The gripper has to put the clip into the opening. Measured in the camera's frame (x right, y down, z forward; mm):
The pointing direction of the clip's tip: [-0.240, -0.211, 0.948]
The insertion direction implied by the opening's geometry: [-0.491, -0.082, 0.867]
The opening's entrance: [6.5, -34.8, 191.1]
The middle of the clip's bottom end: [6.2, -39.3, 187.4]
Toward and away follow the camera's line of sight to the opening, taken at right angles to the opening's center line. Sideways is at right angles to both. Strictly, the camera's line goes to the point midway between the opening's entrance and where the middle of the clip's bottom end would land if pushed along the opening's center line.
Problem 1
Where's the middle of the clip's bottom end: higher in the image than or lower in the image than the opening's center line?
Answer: higher
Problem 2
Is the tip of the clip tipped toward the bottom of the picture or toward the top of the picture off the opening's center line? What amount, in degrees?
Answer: 4° up
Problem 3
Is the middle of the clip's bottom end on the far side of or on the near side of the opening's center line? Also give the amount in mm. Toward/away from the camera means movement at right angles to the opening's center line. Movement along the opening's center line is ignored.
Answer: 0.9 mm to the near side
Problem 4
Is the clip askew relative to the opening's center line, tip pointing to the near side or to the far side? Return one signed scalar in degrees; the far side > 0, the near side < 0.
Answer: 16
